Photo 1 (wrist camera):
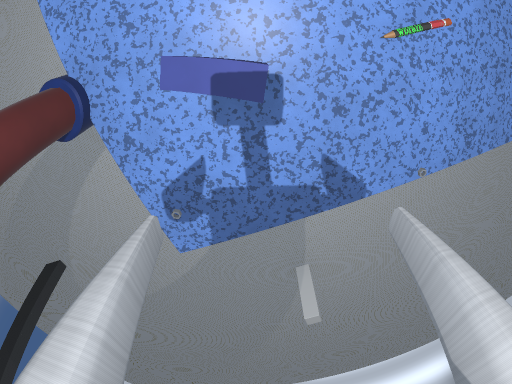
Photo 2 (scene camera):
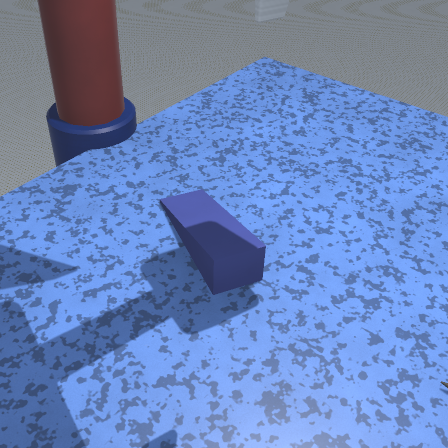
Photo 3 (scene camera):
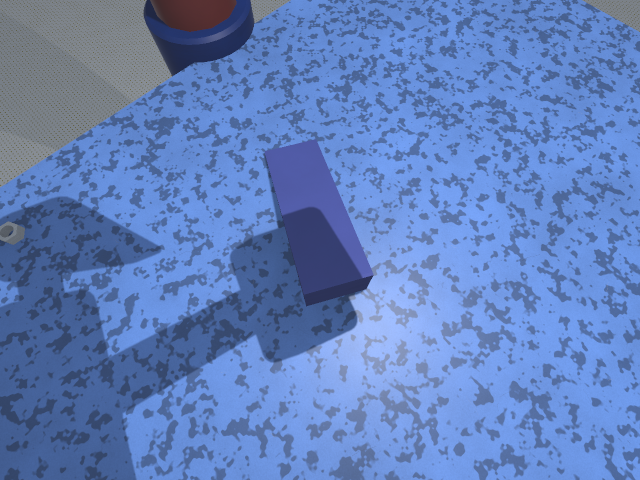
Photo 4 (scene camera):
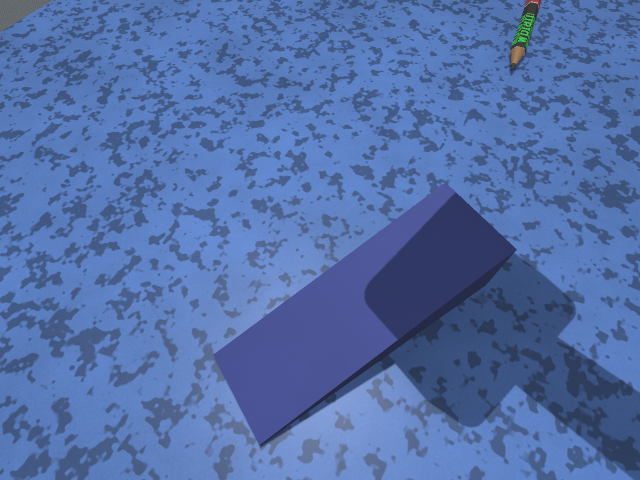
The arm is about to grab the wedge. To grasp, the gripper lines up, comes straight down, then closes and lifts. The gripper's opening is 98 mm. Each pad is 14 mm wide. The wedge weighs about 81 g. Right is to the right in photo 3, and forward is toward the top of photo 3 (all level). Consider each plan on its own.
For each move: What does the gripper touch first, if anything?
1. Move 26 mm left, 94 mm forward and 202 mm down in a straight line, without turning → The wedge
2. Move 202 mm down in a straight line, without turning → Nothing
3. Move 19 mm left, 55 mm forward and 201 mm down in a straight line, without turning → The wedge
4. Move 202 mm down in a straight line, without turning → Nothing
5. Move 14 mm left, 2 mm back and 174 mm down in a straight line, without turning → Nothing
